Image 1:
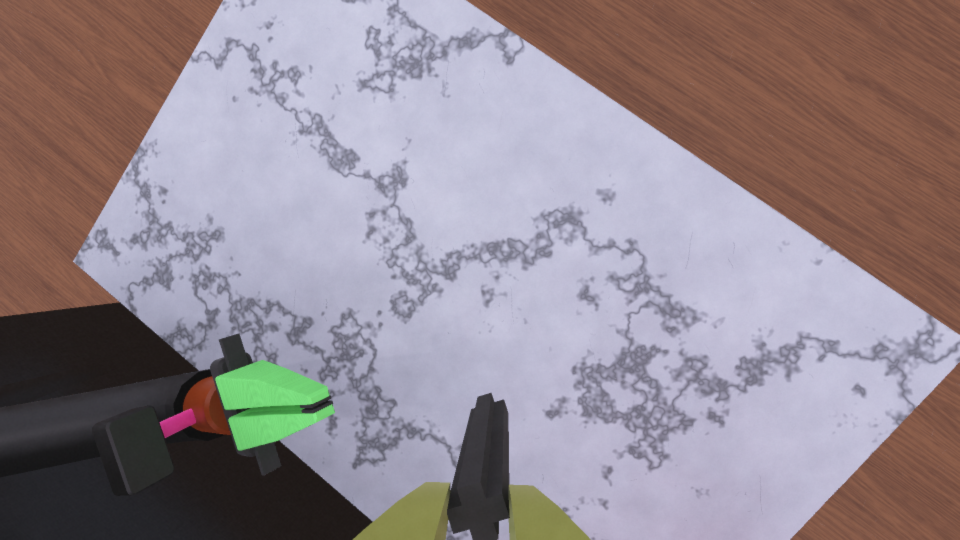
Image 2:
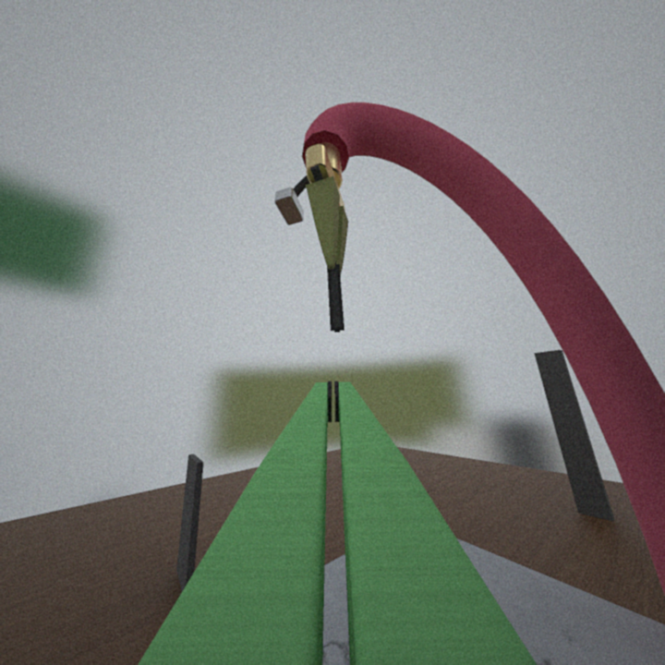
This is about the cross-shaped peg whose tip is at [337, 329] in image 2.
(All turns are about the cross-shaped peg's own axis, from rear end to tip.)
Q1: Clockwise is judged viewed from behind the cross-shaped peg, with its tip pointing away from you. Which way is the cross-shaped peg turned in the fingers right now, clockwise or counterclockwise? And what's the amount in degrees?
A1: counterclockwise, 19°
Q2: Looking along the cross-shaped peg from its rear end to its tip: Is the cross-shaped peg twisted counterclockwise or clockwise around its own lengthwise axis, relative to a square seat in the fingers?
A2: counterclockwise
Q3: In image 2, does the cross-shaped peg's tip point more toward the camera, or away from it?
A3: toward
